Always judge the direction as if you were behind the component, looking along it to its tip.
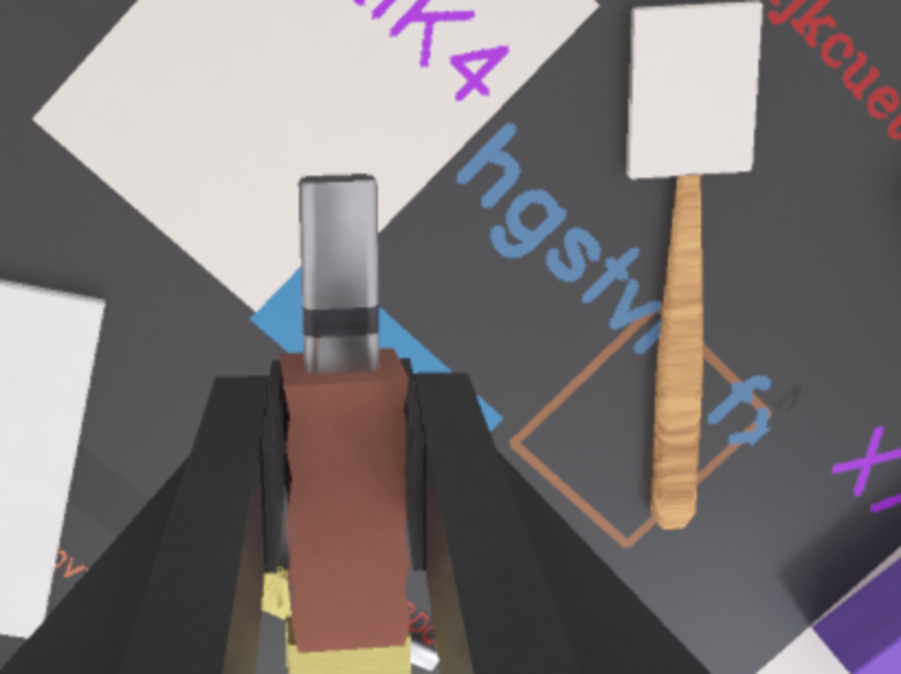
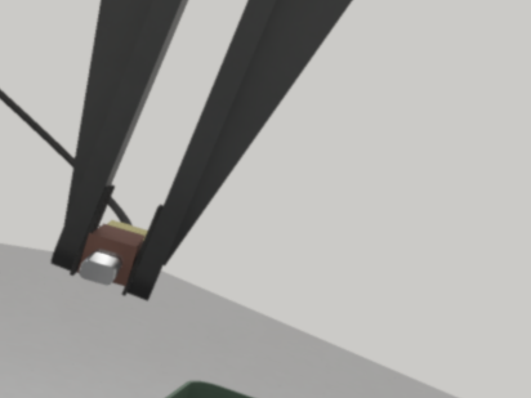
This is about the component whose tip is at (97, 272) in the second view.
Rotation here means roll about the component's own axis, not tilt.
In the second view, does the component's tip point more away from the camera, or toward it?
toward

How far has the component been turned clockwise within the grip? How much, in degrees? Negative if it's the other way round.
5
